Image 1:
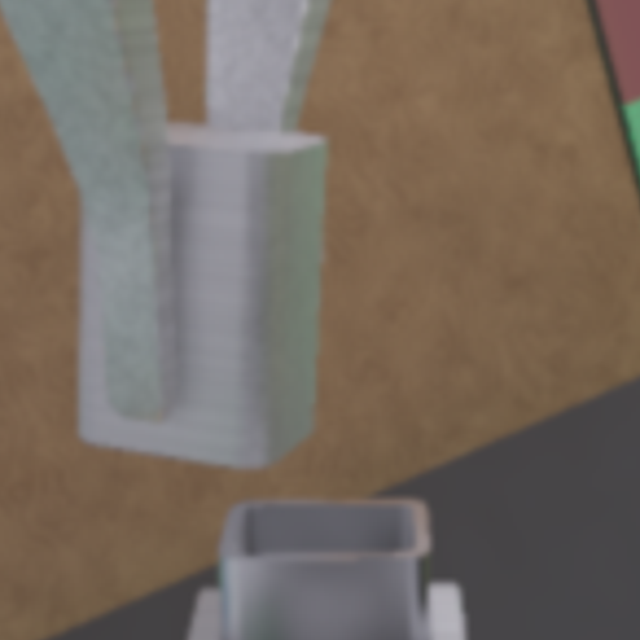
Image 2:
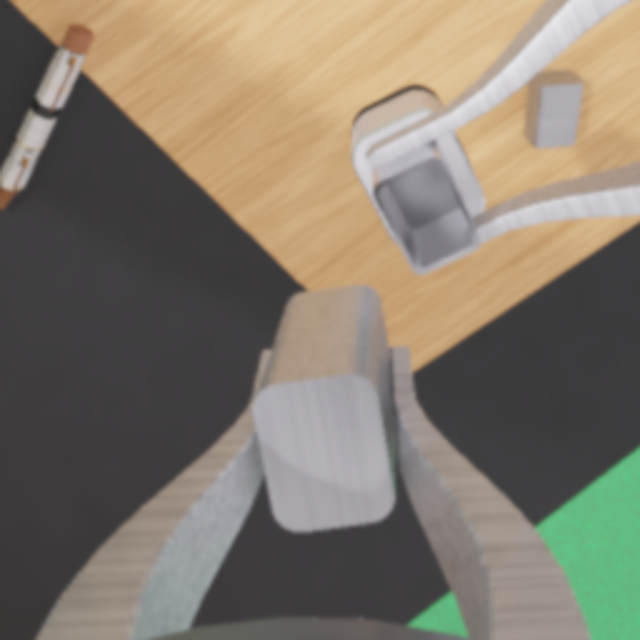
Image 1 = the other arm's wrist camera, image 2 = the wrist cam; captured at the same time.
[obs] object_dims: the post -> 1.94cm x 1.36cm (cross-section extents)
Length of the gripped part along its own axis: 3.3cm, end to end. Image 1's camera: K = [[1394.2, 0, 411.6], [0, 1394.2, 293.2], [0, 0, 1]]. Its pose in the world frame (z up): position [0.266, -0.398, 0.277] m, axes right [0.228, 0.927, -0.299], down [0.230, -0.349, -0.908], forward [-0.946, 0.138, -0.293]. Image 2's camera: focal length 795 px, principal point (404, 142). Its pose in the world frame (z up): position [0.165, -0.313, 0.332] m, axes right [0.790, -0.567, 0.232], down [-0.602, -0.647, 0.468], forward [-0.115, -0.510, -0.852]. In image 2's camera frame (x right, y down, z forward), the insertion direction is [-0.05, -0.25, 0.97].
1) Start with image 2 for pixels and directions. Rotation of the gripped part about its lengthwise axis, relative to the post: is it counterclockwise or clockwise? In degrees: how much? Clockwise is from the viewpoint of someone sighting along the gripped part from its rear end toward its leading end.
clockwise, 18 deg
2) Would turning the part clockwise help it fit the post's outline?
No.
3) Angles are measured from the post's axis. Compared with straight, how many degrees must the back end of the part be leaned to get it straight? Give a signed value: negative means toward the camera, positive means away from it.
+3°
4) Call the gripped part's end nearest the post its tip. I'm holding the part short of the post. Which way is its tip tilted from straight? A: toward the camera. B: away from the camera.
B
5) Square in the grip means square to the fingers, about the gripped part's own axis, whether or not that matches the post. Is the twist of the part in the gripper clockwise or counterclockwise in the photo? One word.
counterclockwise
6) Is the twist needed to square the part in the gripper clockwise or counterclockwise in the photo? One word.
clockwise
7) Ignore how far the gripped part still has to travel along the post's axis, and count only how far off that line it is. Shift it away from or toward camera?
Toward
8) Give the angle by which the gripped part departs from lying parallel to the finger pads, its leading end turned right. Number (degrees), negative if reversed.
+2
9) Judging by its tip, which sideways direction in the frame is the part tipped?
Right
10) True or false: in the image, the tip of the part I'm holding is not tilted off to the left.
True
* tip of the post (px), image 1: (326, 528)
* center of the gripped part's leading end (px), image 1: (198, 433)
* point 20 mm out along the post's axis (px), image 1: (321, 325)
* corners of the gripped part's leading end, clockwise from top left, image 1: (65, 441), (140, 397), (322, 425), (265, 474)
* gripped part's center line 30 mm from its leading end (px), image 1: (205, 168)
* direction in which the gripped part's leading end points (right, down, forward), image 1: [-0.06, 0.97, 0.22]
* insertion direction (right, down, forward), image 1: [0.01, 0.97, 0.24]
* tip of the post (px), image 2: (427, 217)
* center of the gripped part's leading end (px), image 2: (340, 347)
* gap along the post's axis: 1 mm
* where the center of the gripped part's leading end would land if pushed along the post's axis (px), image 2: (340, 344)
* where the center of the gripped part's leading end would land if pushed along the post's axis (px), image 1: (198, 441)
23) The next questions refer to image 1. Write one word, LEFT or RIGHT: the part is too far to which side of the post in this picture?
LEFT
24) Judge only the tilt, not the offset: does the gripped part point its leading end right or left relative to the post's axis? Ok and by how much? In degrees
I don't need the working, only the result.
left, 4 deg
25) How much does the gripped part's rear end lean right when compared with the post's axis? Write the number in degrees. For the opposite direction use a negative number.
+4
